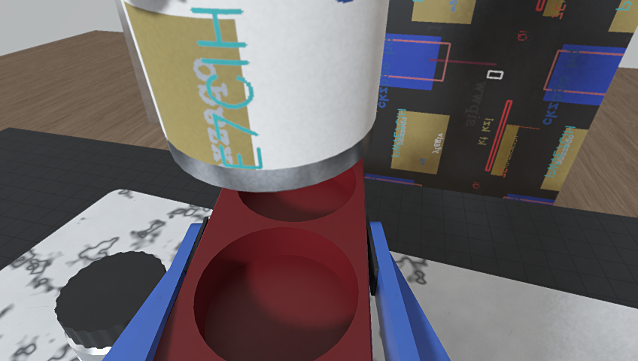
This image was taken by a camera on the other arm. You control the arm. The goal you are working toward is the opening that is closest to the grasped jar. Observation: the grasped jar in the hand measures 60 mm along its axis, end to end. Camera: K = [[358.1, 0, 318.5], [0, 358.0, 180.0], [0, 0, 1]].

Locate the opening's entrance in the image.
(277, 286)
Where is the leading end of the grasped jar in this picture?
(274, 133)
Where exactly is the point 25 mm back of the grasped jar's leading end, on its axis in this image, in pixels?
(263, 23)
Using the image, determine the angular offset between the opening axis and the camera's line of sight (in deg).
34.4°
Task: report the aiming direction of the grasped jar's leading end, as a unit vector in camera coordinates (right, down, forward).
[0.00, 0.77, 0.64]
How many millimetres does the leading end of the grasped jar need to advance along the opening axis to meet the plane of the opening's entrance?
61 mm
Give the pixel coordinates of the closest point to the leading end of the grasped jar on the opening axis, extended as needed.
(257, 137)
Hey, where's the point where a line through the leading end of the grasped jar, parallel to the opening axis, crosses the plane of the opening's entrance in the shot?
(288, 281)
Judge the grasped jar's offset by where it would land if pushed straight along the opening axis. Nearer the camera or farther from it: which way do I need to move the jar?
Nearer the camera.
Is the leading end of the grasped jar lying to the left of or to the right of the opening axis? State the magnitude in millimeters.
Right, 4 mm
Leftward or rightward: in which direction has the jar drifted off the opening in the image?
Rightward
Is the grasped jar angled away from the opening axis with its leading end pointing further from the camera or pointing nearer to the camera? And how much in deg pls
Further, 0.2°
